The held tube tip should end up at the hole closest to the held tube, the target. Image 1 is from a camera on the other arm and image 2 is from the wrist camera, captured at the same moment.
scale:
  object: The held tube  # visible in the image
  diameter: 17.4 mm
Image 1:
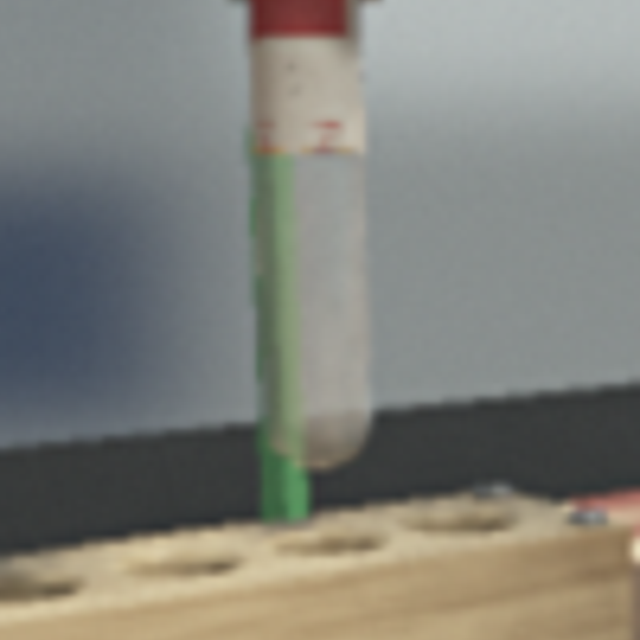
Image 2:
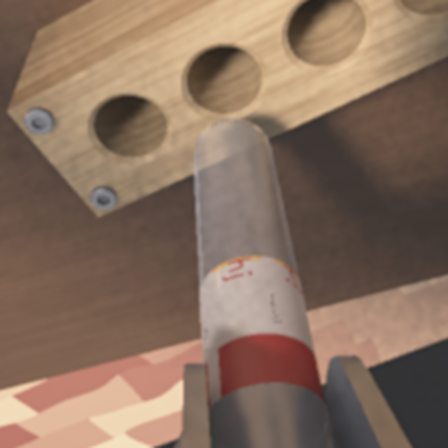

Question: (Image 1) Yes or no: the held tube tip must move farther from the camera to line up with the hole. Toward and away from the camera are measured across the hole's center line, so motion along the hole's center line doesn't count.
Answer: No
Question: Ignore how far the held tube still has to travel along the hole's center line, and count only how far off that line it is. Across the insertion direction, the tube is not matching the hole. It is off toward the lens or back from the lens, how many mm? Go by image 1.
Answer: Back from the lens, 7.6 mm.
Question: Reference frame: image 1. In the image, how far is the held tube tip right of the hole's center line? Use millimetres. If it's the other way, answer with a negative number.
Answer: -0.9
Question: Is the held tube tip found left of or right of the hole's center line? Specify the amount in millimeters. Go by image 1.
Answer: Left, 0.9 mm
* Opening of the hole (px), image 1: (326, 542)
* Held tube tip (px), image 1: (318, 465)
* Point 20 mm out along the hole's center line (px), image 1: (322, 418)
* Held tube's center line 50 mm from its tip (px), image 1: (308, 146)
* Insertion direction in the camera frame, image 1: [0.01, 0.96, 0.30]
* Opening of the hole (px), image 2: (225, 83)
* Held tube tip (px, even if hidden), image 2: (230, 136)
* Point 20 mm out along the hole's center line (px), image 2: (231, 129)
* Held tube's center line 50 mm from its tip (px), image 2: (251, 297)
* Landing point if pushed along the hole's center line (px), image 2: (227, 111)
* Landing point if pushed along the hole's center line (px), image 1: (320, 532)
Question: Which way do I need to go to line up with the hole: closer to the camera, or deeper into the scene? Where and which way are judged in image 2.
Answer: Closer to the camera.
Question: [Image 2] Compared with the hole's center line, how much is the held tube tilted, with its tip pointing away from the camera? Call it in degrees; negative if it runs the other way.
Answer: 0
